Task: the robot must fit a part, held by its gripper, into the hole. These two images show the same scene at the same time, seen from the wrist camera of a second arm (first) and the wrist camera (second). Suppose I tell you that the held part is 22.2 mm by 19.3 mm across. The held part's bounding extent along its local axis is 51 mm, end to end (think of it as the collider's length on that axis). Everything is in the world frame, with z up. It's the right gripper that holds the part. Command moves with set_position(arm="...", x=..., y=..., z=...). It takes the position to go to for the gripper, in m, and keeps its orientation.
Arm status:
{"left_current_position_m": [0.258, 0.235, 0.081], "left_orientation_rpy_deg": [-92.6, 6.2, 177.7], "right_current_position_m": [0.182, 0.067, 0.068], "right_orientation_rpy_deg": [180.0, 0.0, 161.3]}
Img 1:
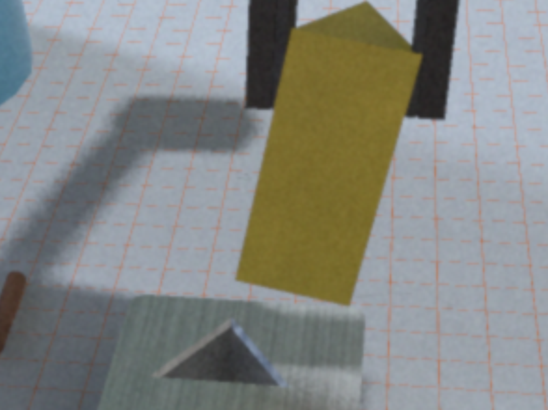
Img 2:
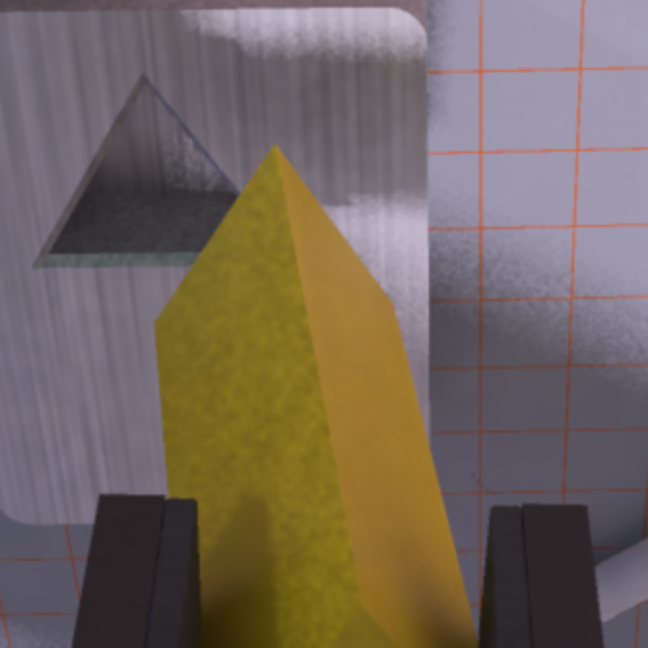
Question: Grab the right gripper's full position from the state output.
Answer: [0.182, 0.067, 0.068]
